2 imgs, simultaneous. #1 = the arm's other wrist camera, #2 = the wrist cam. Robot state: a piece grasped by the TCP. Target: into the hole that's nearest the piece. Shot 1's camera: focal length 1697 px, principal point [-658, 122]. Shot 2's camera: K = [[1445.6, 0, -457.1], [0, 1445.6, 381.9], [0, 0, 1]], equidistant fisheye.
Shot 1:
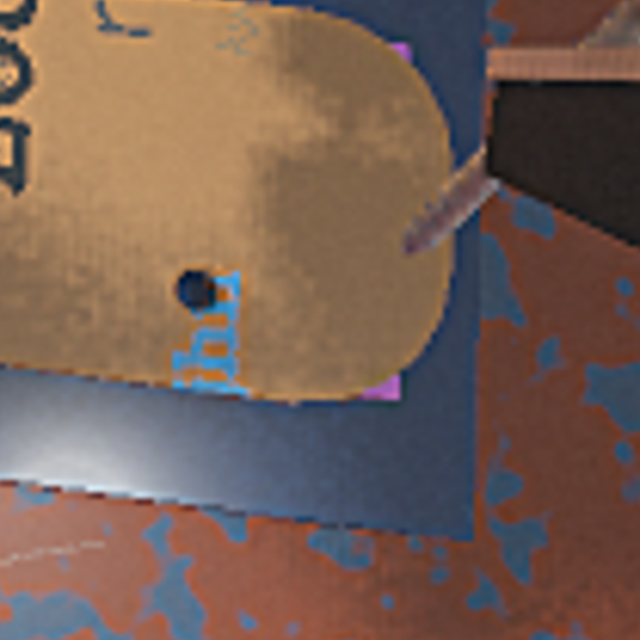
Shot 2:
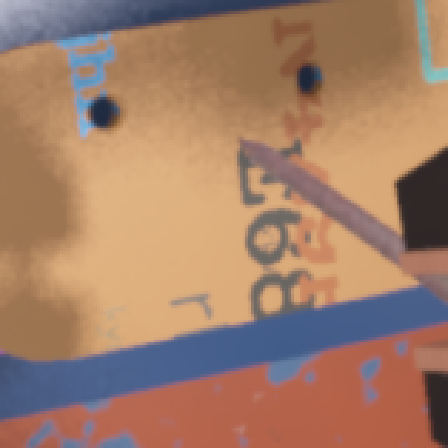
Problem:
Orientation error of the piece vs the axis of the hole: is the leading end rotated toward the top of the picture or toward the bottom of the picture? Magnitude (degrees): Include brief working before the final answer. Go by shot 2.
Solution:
Leading end at [238, 139]
30 mm back along its center line: [400, 251]
If it were straight, that would be at [369, 169]
The difference has a component of 73.6 px toward the bottom of the picture
At about 9.95 px/mm, that's 73.6 / 9.95 = 7.4 mm
Its rear end leans asin(7.4 / 30) = 14° that way, so its leading end points toward the top of the picture
Answer: 14 deg up

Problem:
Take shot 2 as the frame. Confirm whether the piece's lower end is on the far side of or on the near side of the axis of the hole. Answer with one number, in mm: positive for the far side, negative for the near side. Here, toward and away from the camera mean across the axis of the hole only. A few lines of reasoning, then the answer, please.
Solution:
Shot 2: leading end at [238, 139], hole at [106, 113]
Shot 1: leading end at [402, 254], hole at [199, 290]
Let g be the gap along the axis, d the offset away from shot 2's camera, and s the offset downward in shot 2
s ≈ -0.2 mm
In shot 2 it looks 16.2 mm out along the axis: 0.38 g + 0.93 d = 16.2
In shot 1 it looks 16.9 mm out along the axis: 0.42 g - 0.73 d + 0.53 s = 16.9
Solving: g = 41.4 mm, d = 0.5 mm
Answer: 0.5

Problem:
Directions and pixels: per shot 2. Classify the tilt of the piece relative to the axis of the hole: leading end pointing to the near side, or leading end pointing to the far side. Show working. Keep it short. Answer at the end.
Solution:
Leading end at [238, 139]
30 mm back along its center line: [400, 251]
If it were straight, that would be at [369, 169]
The difference has a component of 56.4 px to the far side
At about 7.97 px/mm, that's 56.4 / 7.97 = 7.1 mm
Its rear end leans asin(7.1 / 30) = 14° that way, so its leading end points to the near side
Answer: near side
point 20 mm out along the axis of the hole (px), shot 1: [289, 275]
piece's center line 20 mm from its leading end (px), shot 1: [503, 152]
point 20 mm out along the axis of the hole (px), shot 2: [161, 124]
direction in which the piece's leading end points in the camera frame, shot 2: [-0.19, -0.50, 0.84]
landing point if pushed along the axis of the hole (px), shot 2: [110, 113]
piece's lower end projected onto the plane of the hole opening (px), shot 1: [193, 289]
